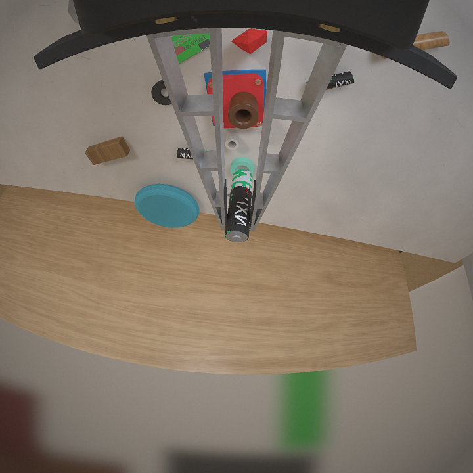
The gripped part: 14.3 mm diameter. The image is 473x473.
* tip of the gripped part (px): (242, 176)
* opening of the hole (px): (243, 116)
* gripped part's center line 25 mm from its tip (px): (240, 203)
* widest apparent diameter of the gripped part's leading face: 20 px
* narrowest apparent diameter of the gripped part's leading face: 14 px
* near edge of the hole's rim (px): (243, 110)
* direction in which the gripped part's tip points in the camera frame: [0.09, -0.86, 0.50]
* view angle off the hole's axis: 30°
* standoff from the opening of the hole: 79.4 mm
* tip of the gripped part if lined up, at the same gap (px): (240, 173)
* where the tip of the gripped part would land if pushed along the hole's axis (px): (244, 119)

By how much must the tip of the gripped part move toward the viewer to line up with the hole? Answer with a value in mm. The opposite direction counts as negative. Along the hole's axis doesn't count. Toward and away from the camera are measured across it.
2.9

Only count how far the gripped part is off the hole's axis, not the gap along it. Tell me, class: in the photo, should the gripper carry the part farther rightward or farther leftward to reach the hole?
It should carry it farther leftward.

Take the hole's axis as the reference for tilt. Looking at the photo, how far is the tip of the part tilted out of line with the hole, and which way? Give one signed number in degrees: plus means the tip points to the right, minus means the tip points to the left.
2°

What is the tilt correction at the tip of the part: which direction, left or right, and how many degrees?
Left, 2°

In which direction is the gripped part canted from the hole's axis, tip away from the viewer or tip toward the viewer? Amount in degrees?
0°
